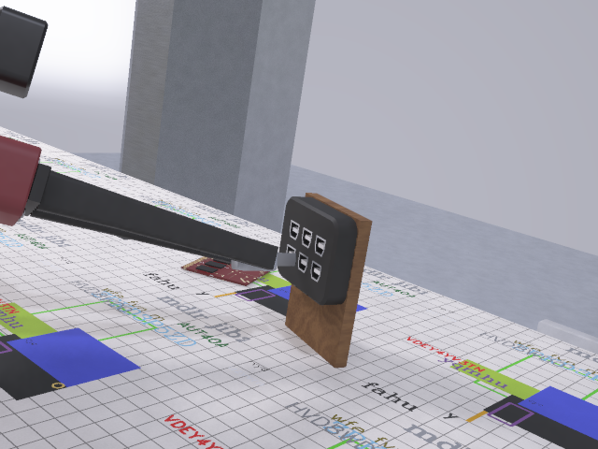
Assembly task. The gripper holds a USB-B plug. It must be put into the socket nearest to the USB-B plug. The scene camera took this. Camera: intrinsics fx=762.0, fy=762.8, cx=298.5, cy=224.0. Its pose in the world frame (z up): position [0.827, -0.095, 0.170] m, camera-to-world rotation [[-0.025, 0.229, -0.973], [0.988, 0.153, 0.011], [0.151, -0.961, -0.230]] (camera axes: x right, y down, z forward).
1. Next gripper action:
Tilt the USB-B plug's tail end 6° toward the viewer, pivoting on its tip. Turn it 19° clockwise, as seen from its tail end. Move the USB-B plug 1.7 mm toward the bottom of the picture and 4.6 mm toward the viewer. Then slide it straight in.
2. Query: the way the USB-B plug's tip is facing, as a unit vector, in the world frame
[-0.39, 0.92, 0.01]
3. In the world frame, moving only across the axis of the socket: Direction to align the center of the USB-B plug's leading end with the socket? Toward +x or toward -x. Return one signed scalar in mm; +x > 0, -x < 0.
4.3
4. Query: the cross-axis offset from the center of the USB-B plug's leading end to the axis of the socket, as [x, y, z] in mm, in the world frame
[4.3, 2.4, -0.1]
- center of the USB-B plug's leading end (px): [293, 259]
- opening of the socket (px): [302, 262]
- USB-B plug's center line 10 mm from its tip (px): [276, 259]
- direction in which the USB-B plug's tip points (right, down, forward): [0.92, 0.04, 0.39]
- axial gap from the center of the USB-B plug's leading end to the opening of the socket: 3.4 mm
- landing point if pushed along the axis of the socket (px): [298, 259]
